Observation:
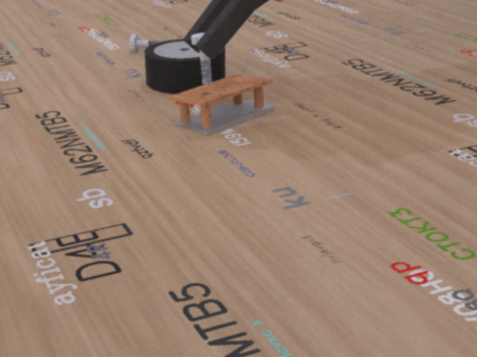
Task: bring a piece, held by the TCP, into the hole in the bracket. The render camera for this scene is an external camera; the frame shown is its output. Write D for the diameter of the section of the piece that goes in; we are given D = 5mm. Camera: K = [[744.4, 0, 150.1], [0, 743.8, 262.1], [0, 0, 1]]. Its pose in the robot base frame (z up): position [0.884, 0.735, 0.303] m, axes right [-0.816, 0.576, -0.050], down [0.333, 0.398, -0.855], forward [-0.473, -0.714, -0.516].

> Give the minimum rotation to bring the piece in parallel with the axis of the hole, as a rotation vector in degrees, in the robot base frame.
[0, 0, 0]
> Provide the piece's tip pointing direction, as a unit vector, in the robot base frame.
[-0.01, 0.10, -0.99]
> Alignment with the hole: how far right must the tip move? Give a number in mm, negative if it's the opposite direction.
0
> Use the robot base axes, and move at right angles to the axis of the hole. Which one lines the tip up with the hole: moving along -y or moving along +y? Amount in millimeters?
0 mm
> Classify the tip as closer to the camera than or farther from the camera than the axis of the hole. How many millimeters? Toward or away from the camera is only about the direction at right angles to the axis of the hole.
0 mm
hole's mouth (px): [207, 93]
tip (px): [207, 82]
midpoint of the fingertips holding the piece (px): [197, 49]
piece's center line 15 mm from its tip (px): [204, 53]
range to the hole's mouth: 39.3 cm
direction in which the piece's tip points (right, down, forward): [0.12, 0.89, 0.44]
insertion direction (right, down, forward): [0.12, 0.89, 0.44]
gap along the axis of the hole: 5 mm
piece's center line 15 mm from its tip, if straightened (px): [204, 53]
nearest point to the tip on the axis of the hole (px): [207, 83]
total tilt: 0°
